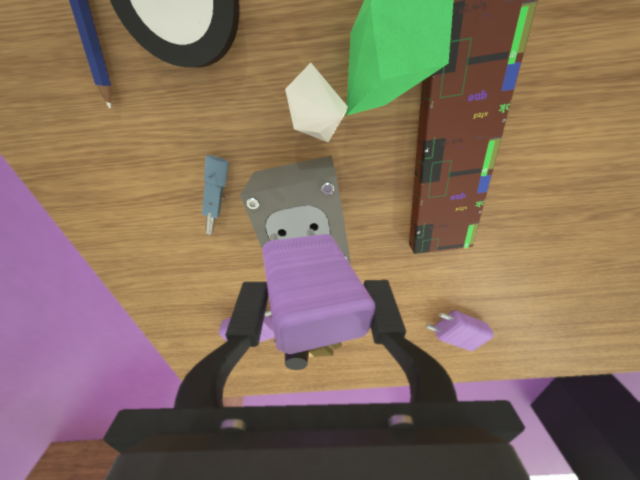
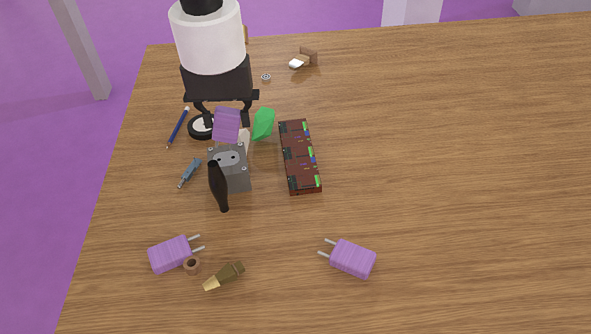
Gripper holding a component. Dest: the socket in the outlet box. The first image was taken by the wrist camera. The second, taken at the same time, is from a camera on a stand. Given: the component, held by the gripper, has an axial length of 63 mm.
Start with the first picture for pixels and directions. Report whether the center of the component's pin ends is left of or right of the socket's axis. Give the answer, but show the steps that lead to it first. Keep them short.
Leading end at (292, 234), socket at (297, 230)
Gap along the axis ≈ 13.2 mm
Pushed straight in, it lands at (294, 221)
Its miss has a component of 4.8 px left
Scale that way ≈ 1.75 px/mm
Offset = 4.8 / 1.75 = 2.7 mm
So: Left

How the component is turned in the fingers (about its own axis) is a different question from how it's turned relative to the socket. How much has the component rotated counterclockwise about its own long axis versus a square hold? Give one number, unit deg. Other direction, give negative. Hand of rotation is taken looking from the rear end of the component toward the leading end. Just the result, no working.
-1

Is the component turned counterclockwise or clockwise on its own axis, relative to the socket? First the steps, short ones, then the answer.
Across its leading end, its midline runs from (269, 237) to (313, 231)
Matched to the socket, that would run from (270, 241) to (313, 227)
So it's rolled about 13° clockwise
So: Clockwise

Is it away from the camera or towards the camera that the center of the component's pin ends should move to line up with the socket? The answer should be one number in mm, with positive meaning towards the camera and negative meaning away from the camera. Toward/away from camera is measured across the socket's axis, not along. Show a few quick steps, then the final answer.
The first picture: leading end at (292, 234), socket at (297, 230)
The second picture: leading end at (223, 148), socket at (226, 158)
Let g be the gap along the axis, d the offset away from the first picture's camera, and s the offset to the right in the first picture
s ≈ -2.8 mm
In the first picture it looks 2.5 mm out along the axis: 0.53 g + 0.85 d + 0.02 s = 2.5
In the second picture it looks 13.7 mm out along the axis: 0.72 g - 0.63 d - 0.28 s = 13.7
Solving: g = 13.3 mm, d = -5.3 mm
So: -5.3

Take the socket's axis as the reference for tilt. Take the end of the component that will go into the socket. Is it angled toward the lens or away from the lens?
Away from the lens

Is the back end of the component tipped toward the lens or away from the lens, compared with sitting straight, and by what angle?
Toward the lens, 5°

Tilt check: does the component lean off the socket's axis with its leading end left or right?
Left

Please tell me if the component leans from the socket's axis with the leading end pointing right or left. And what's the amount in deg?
14 degrees left
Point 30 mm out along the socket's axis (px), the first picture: (294, 263)
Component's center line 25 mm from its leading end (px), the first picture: (302, 261)
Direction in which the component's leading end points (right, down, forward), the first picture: [-0.27, -0.50, 0.82]
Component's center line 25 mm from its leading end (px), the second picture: (225, 134)
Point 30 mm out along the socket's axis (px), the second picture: (222, 142)
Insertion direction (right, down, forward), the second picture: [0.04, 0.69, 0.72]
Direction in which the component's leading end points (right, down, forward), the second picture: [-0.21, 0.71, 0.67]
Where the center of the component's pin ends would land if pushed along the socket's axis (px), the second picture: (225, 155)
